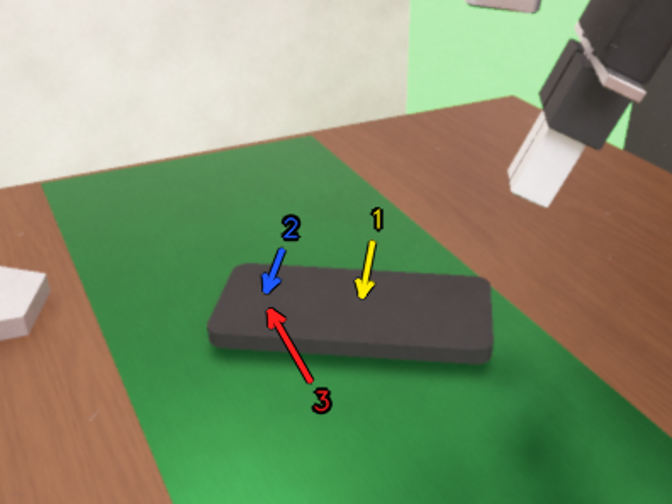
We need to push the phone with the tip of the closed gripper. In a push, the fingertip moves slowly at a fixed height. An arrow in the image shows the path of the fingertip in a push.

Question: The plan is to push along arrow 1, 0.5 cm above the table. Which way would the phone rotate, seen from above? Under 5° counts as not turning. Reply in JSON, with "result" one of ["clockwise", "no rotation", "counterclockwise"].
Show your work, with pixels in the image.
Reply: The push goes from (372, 242) to (362, 295).
In the image, it goes mostly down.
The center of mass is at (355, 309).
The push's line passes through the center of mass.
Pushing down, through the center of mass, slides it with almost no turn.
Answer: {"result": "no rotation"}
